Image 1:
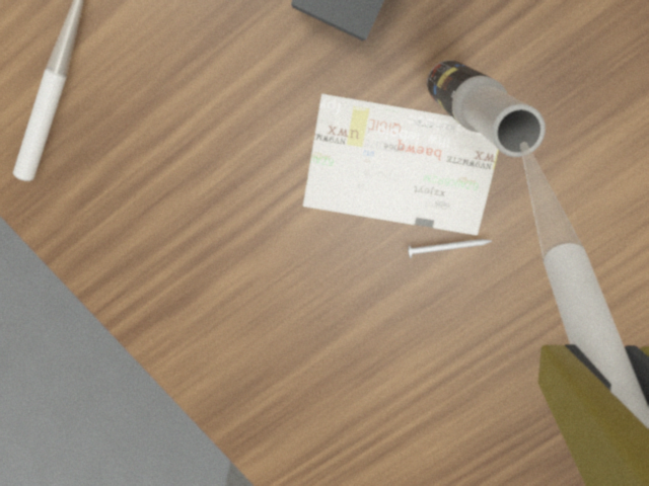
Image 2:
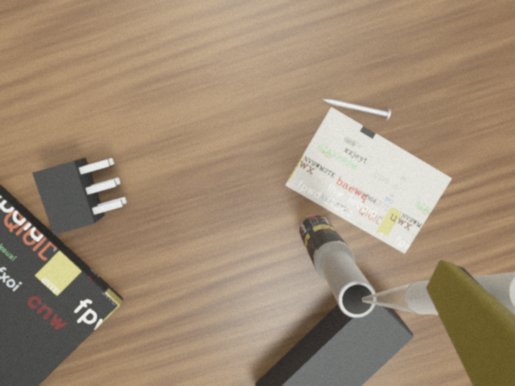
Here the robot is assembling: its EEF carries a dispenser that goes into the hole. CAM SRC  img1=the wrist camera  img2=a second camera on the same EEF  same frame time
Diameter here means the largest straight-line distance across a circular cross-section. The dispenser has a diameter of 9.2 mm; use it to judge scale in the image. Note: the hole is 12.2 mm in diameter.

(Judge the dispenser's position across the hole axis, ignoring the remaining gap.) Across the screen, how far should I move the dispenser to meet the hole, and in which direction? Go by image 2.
1 mm to the left
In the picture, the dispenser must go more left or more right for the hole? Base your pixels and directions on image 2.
More left
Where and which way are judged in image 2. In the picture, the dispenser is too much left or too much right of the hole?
Too much right
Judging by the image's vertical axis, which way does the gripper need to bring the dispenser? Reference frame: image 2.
Down
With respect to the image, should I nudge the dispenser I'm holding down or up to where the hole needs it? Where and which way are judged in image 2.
down
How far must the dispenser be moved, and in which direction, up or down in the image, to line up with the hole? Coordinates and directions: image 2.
2 mm down
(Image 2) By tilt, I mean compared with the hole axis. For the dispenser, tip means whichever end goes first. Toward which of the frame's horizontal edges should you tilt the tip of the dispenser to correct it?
Toward the top edge
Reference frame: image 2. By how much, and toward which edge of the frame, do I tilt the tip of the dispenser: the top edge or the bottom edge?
19° toward the top edge
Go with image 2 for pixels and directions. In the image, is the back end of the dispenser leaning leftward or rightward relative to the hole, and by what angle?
Rightward, 8°
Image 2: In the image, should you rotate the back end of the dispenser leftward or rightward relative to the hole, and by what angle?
Leftward, 8°
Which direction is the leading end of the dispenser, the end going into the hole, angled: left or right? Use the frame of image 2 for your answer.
left
